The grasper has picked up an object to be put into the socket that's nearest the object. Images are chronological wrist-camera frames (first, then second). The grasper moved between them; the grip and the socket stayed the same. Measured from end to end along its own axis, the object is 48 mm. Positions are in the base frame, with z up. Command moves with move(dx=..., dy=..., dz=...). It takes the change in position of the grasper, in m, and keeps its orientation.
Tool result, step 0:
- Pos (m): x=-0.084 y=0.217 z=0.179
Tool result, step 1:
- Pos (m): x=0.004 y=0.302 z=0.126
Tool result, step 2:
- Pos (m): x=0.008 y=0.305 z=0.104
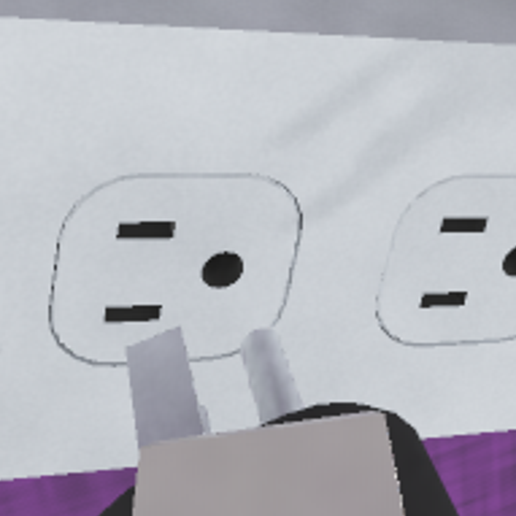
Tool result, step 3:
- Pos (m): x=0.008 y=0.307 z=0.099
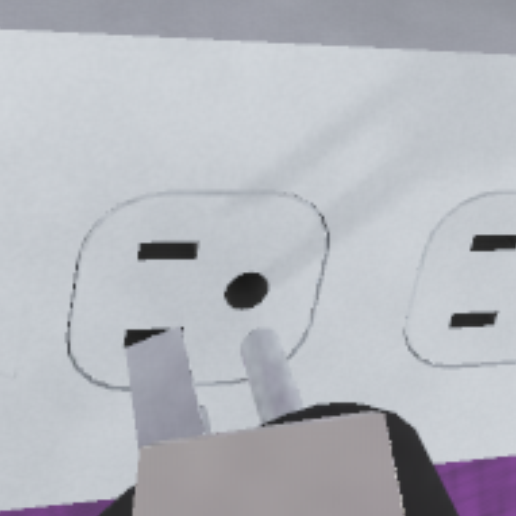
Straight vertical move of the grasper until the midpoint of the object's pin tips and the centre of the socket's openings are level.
move(dx=0.000, dy=0.000, dz=-0.008)
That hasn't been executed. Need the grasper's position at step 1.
x=0.004 y=0.302 z=0.126
